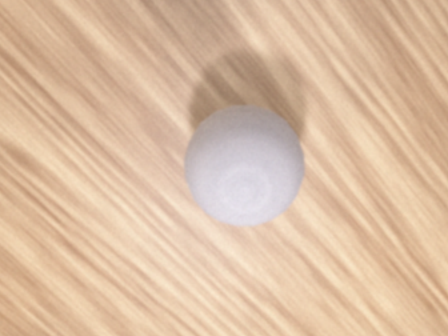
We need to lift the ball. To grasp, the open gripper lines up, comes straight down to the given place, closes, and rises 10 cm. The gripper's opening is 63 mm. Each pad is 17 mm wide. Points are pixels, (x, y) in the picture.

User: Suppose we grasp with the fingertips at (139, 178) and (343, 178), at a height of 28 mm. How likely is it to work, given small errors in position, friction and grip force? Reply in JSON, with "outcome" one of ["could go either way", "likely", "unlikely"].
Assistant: {"outcome": "could go either way"}
